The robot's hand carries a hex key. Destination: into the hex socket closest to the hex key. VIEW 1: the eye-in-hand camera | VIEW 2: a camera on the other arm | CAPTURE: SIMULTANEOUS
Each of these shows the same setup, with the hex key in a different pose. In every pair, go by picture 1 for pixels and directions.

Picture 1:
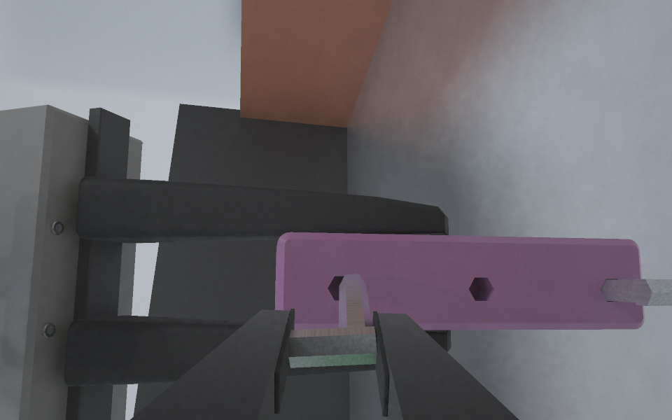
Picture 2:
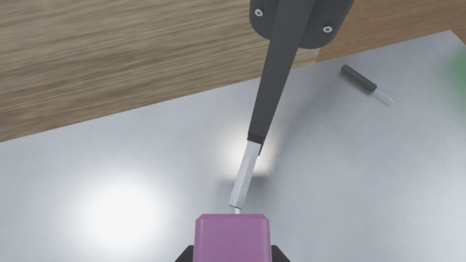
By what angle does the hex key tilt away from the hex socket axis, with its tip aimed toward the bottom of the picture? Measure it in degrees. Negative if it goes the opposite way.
-18
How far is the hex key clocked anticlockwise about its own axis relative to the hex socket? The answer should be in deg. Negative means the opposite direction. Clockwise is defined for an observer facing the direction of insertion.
5
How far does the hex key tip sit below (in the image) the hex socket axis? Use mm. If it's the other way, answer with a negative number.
-0.9
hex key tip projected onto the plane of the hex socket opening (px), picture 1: (349, 284)

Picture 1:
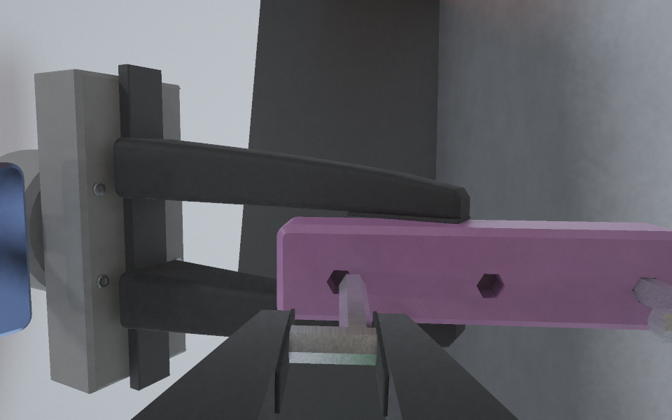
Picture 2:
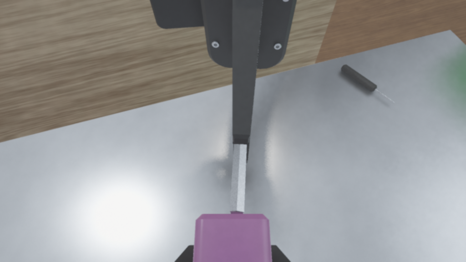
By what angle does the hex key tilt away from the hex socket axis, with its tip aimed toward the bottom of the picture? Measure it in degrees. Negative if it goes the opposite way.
-4
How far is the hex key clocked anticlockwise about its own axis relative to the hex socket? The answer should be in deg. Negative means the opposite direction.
-1
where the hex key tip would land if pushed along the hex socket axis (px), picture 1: (352, 282)

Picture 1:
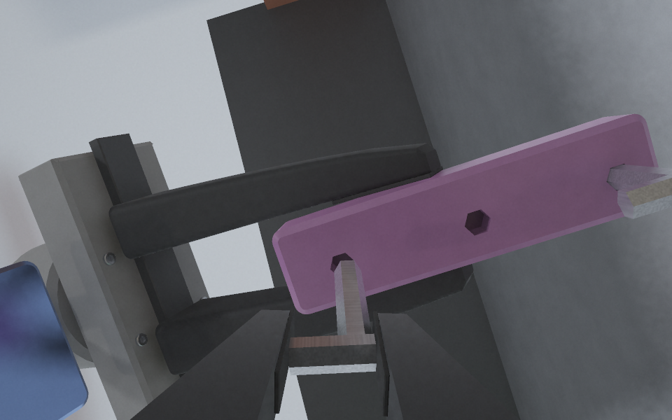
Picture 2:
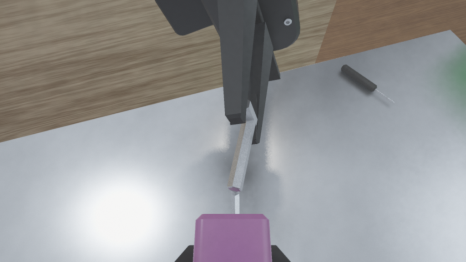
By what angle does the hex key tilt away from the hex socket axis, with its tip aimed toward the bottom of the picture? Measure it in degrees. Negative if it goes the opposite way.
-11
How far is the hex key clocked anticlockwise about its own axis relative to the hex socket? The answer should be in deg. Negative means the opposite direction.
-17
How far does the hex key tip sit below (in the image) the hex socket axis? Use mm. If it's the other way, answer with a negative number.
-1.7
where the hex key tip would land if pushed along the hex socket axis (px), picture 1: (349, 259)

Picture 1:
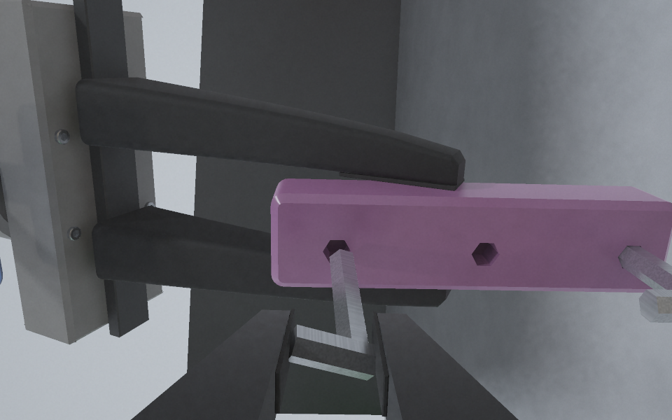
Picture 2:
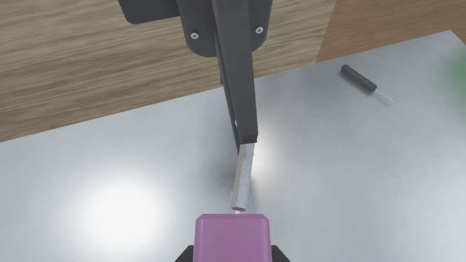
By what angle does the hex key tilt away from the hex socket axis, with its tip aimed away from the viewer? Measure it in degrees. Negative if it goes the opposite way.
-9
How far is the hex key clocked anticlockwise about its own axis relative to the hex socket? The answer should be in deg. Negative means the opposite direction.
-18
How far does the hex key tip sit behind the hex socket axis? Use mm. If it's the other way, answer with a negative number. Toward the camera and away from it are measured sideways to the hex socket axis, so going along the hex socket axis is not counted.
0.7
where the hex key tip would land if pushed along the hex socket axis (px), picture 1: (341, 254)
